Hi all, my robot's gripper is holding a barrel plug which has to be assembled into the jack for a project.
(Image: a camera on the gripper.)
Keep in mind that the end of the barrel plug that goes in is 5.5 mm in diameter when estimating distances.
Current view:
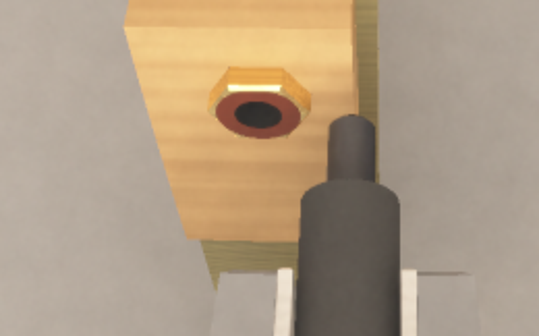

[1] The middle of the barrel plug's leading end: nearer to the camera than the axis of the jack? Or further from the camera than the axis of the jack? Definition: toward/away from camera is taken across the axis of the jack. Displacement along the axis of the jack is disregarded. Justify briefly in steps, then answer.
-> Tip at x=352, y=123, jack at x=258, y=114
Gap along the axis ≈ 6.0 mm
Pushed straight in, it lands at x=352, y=82
Its miss has a component of 37.8 px nearer to the camera
Scale that way ≈ 4.68 px/mm
Offset = 37.8 / 4.68 = 8.1 mm
Final answer: Nearer
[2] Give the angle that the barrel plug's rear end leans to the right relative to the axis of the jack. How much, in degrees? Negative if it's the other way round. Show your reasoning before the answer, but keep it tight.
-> Tip at x=352, y=123
20 mm back along its center line: x=348, y=276
If it were straight, that would be at x=349, y=276
The difference has a component of 0.4 px to the left
At about 9.37 px/mm, that's 0.4 / 9.37 = 0.0 mm
Its rear end leans asin(0.0 / 20) = 0° that way
Final answer: 0
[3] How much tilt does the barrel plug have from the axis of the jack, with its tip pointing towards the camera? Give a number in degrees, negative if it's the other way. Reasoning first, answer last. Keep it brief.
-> If it were straight, the barrel plug would be seen about 56° from end-on
It's seen about 56° from end-on
Its rear end leans 56 - 56 = 0°
Final answer: 0
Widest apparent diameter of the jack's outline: 48 px
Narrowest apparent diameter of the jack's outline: 27 px
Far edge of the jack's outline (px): x=258, y=128
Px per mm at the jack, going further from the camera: 4.5
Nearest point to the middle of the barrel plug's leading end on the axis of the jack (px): x=254, y=154
